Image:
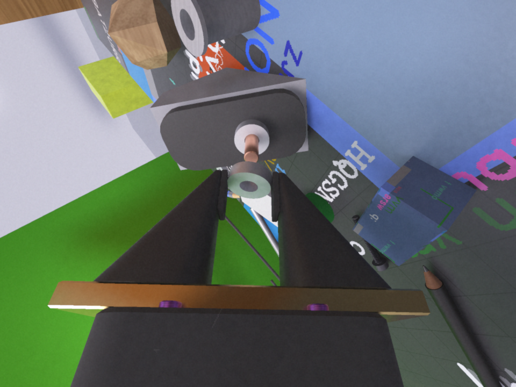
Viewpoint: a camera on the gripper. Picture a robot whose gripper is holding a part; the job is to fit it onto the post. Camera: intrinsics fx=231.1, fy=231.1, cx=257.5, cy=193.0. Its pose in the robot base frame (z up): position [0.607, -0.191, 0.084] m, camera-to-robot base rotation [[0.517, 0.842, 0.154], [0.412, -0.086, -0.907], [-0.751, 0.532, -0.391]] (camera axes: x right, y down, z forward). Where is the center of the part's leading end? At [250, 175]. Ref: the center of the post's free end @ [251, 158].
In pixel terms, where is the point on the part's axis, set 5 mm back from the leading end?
[248, 185]
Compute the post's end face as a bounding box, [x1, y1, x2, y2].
[244, 152, 258, 163]
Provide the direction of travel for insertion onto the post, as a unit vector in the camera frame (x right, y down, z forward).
[-0.01, -0.67, 0.74]
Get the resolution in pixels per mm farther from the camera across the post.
2.0
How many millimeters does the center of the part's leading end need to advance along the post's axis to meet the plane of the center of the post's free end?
12.1 mm
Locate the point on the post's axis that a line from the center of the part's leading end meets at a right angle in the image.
[251, 175]
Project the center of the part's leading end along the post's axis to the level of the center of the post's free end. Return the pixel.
[251, 158]
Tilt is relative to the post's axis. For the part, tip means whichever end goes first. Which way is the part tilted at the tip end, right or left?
Right
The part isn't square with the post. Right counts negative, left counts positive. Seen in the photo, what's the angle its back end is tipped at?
8°
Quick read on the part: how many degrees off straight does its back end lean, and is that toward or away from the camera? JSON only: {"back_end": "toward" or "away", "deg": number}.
{"back_end": "away", "deg": 14}
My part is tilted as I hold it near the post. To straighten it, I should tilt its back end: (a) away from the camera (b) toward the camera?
b
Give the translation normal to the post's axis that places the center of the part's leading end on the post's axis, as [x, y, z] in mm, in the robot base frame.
[0.0, 0.0, 0.0]
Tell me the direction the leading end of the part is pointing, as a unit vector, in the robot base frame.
[-0.54, -0.37, -0.76]
